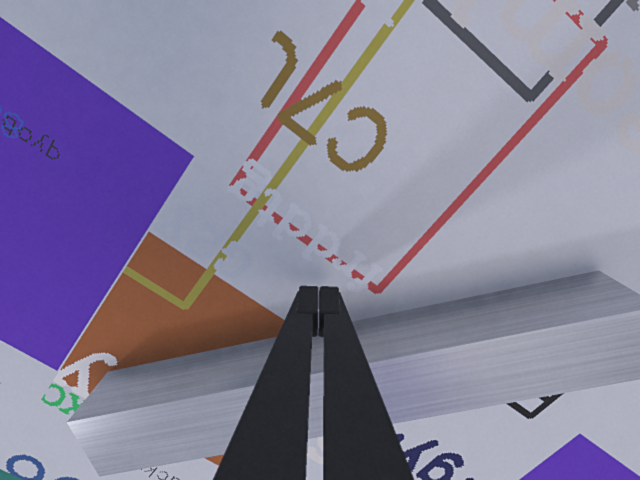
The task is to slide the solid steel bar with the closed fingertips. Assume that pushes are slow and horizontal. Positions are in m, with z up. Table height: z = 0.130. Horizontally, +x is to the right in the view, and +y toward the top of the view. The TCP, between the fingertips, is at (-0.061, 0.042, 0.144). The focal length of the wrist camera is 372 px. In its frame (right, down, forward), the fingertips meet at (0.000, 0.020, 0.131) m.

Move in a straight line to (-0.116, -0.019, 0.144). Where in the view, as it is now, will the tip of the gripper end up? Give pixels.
(184, 431)

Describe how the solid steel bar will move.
It slides, and turns counterclockwise by about 15° (seen from above).

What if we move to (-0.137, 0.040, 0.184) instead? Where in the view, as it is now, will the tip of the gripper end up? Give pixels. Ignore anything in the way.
(19, 377)

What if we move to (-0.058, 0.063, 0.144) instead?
(325, 242)
